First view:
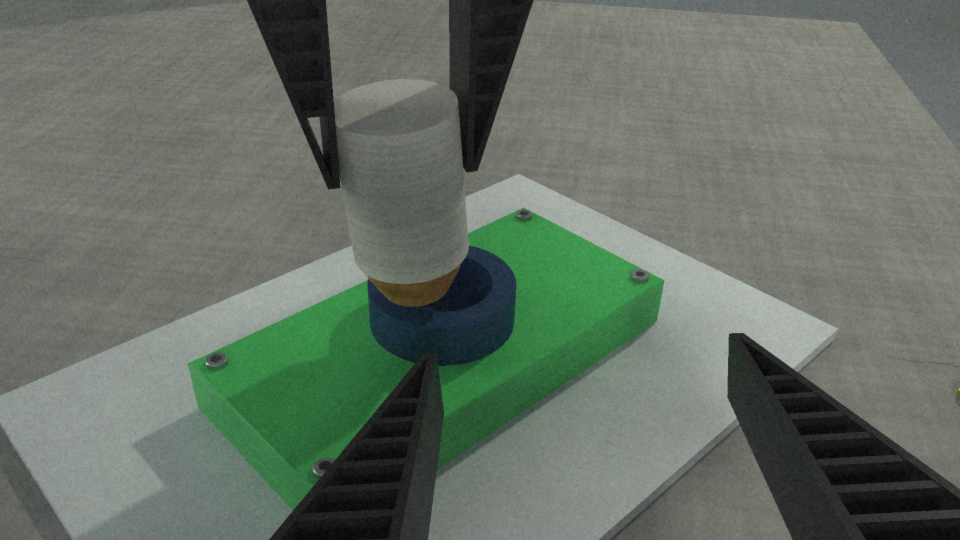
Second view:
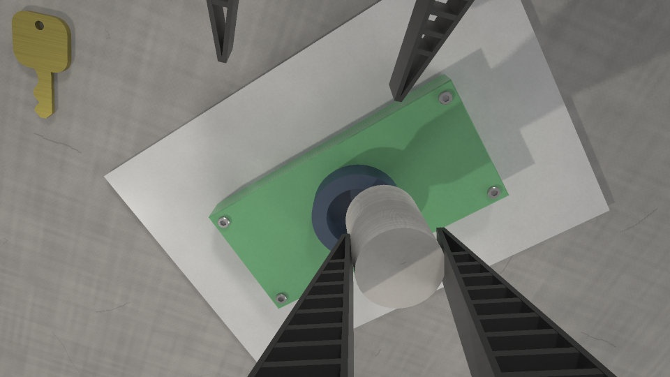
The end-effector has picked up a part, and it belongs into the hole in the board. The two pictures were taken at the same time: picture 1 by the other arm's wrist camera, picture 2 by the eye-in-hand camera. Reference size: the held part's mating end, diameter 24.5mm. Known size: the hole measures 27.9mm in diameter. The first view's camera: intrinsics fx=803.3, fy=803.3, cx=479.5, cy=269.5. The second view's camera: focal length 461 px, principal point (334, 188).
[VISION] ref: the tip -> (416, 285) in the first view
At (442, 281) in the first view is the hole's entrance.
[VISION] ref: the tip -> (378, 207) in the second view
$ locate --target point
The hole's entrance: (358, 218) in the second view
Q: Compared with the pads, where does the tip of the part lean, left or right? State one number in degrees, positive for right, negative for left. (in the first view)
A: 5
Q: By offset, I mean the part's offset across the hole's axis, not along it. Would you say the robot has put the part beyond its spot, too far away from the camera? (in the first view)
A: No
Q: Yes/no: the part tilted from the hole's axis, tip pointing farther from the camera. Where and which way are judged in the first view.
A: yes
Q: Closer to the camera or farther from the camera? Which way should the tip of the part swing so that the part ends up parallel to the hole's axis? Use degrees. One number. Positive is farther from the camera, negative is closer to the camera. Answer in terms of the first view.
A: -3
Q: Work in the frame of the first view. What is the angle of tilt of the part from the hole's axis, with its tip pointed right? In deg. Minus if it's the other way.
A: 5
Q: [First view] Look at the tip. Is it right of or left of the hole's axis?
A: left
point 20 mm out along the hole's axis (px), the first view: (442, 218)
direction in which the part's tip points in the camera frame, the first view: [0.05, 0.80, 0.60]
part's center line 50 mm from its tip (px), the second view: (399, 267)
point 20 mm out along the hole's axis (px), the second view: (358, 240)
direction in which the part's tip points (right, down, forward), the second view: [-0.05, -0.34, 0.94]
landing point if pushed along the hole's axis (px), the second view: (377, 203)
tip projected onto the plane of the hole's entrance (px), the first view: (416, 299)
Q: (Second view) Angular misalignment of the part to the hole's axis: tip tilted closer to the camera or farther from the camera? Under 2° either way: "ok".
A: ok
